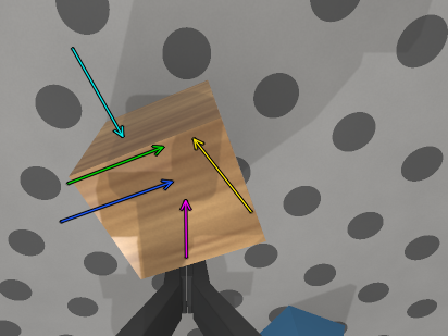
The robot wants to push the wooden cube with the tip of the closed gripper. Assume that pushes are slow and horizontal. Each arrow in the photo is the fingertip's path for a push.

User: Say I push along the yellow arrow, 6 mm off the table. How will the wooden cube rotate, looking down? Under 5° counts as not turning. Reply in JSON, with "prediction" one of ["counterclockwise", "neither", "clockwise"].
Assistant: {"prediction": "counterclockwise"}
